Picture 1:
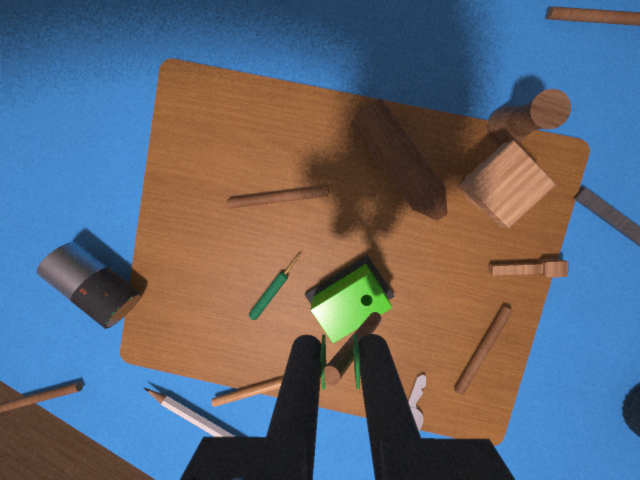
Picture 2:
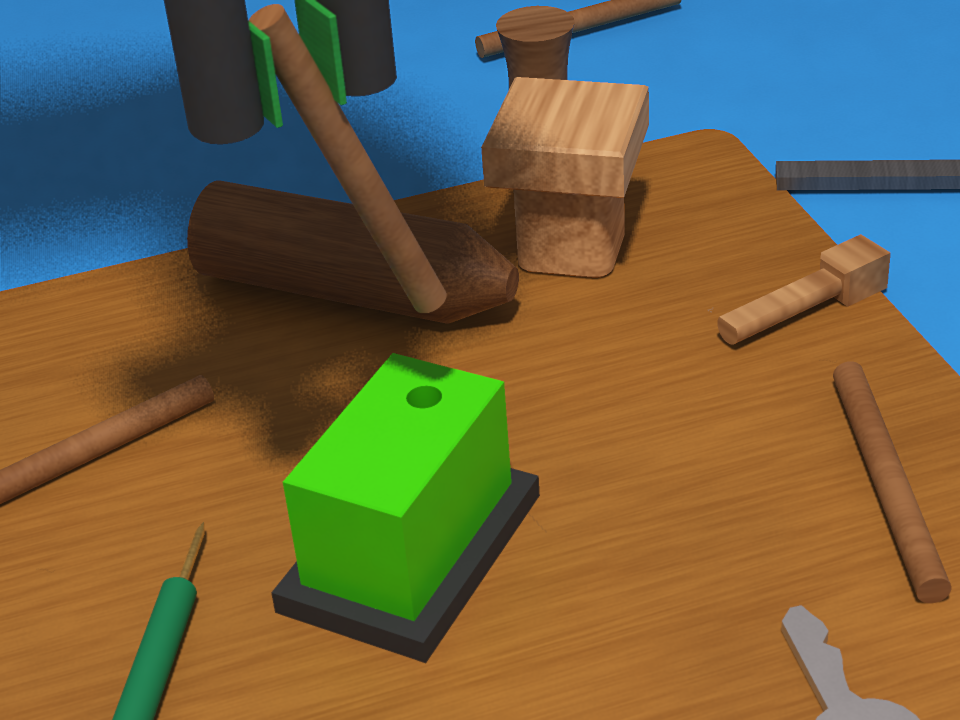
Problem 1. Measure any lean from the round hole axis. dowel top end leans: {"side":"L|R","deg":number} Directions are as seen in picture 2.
{"side":"L","deg":19}

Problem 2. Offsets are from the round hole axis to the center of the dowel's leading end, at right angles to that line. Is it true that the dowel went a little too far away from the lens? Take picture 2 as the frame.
No

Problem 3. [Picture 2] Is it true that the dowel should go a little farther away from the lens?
Yes

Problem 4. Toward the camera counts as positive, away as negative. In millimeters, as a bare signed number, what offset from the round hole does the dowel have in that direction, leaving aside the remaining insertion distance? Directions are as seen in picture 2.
1.0

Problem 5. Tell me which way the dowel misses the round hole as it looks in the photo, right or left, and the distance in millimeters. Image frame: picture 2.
Right, 3.4 millimeters

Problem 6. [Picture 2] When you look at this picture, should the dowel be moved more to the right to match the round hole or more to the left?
left

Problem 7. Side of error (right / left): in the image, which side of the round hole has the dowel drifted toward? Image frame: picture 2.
Right

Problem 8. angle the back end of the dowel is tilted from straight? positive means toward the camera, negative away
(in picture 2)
+6°

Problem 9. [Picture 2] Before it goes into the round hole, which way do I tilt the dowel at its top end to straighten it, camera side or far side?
Far side
